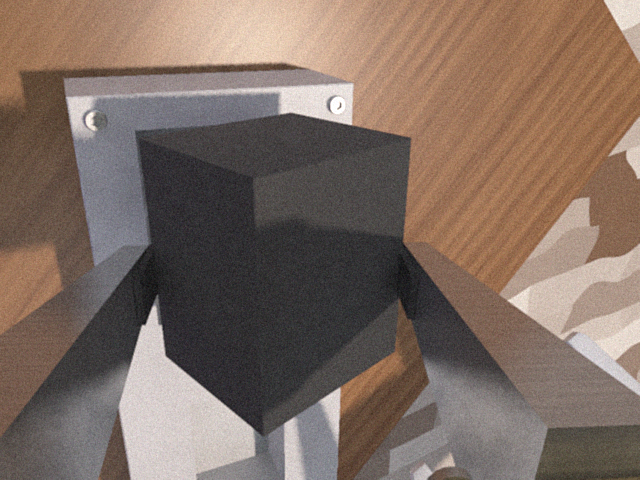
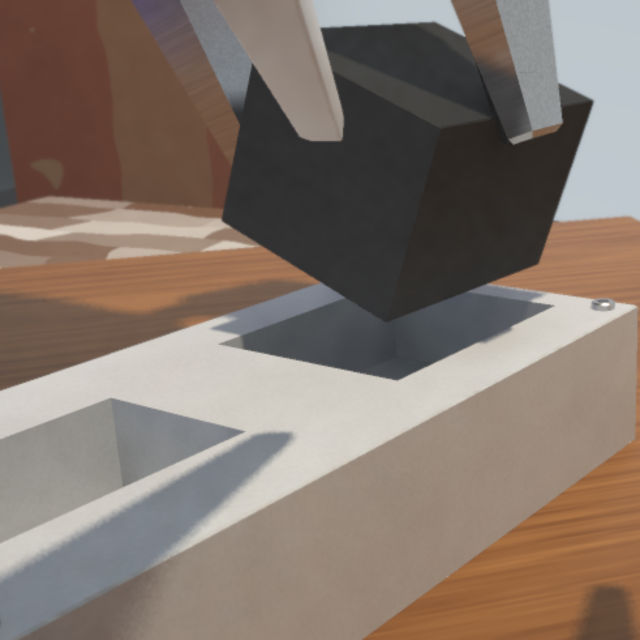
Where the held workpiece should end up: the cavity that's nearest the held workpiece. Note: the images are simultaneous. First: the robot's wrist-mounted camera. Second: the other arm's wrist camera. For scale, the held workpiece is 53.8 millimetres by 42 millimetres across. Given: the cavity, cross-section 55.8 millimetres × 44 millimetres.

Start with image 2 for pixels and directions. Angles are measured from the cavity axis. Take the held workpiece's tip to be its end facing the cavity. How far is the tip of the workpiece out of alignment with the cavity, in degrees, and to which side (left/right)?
17 degrees, left

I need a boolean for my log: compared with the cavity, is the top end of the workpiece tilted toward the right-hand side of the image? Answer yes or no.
yes

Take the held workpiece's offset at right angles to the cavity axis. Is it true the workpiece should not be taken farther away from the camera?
Yes

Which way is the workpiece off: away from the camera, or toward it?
away

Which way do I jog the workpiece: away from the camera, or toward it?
toward

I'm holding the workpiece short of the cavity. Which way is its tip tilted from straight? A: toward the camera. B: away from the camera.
B

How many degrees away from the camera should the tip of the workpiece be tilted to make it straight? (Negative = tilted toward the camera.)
-12°

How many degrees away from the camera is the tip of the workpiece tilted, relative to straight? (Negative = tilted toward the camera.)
12°
